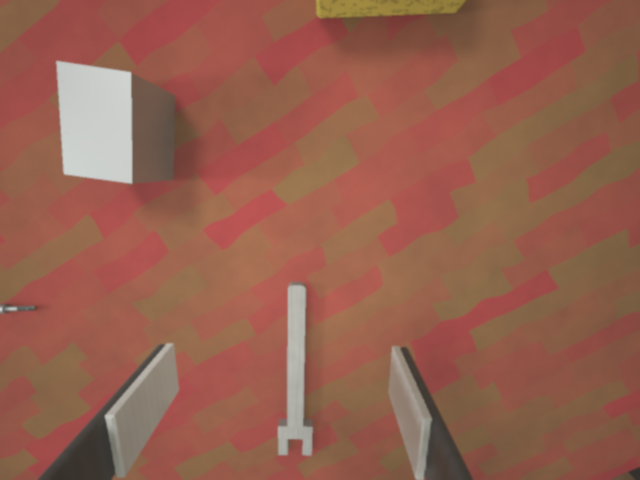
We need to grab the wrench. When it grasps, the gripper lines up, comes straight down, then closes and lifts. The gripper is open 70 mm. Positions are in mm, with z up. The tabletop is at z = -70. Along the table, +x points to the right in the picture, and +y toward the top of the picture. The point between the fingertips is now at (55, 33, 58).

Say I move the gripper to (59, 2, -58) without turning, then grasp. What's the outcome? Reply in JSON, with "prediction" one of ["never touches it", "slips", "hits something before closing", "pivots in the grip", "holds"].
{"prediction": "never touches it"}

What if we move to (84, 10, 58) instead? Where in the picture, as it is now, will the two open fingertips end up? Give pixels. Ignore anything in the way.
(270, 424) and (470, 426)

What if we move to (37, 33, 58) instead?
(122, 367) and (335, 369)

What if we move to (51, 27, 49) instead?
(180, 365) and (373, 367)

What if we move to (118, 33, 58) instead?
(370, 365) and (580, 368)
